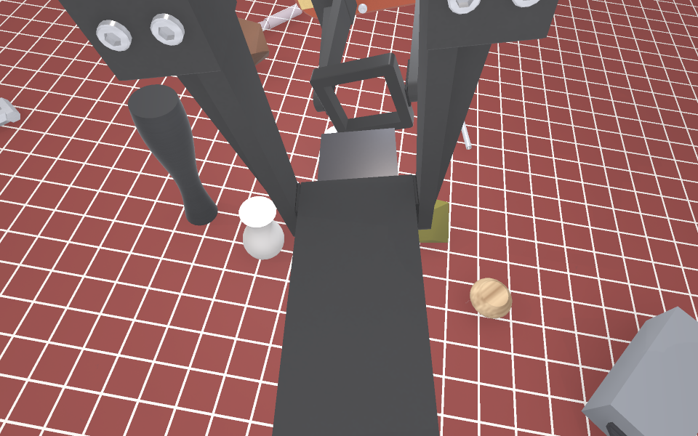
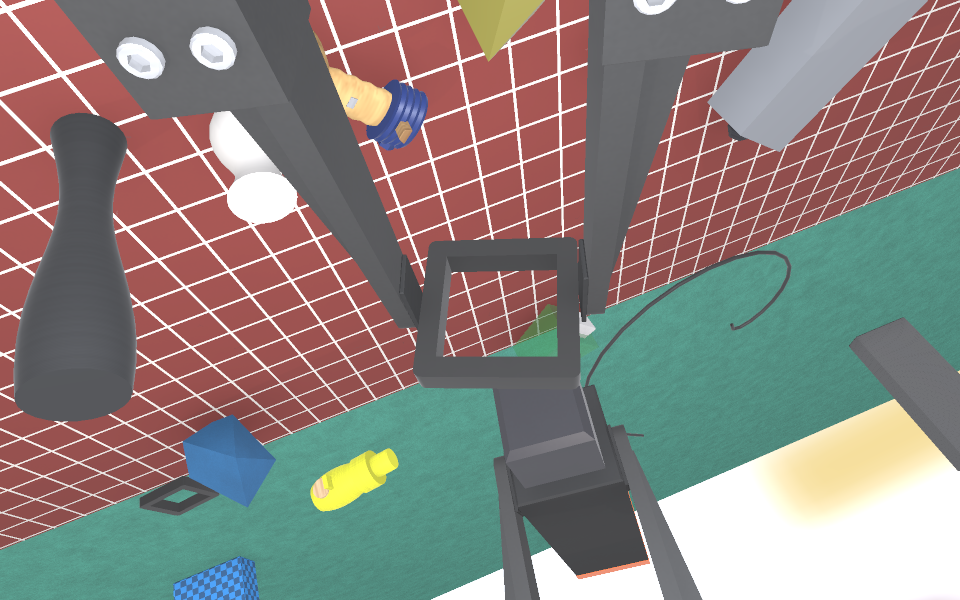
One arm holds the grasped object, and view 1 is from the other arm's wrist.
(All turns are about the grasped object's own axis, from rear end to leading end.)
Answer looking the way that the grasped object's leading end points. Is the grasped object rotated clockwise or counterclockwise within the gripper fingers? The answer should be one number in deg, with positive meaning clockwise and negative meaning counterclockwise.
4
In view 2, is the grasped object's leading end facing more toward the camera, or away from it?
Away
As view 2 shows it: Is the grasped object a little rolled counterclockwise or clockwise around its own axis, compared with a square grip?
Clockwise
